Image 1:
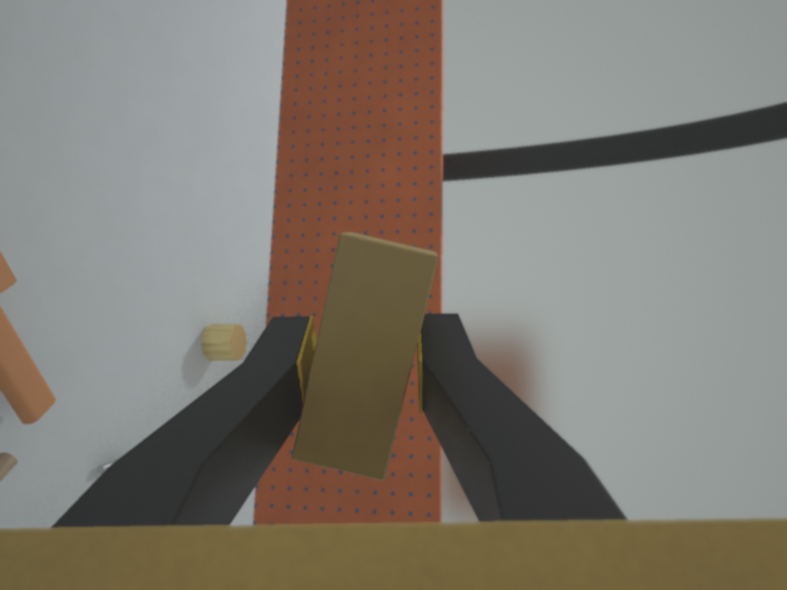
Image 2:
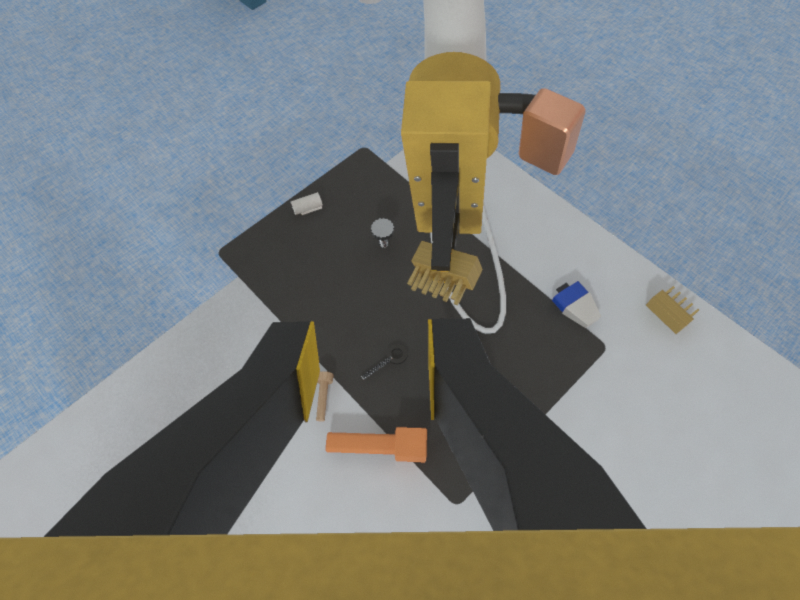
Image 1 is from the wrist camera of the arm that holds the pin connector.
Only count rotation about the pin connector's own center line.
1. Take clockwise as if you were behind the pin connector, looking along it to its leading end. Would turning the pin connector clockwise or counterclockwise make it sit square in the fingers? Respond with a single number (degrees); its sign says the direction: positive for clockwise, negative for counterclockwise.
-14.4
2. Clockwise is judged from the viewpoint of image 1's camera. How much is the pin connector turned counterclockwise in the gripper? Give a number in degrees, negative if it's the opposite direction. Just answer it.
-14.4
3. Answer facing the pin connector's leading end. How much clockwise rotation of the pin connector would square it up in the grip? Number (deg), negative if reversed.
14.4
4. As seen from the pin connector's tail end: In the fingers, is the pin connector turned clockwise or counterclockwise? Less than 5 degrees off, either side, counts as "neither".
clockwise
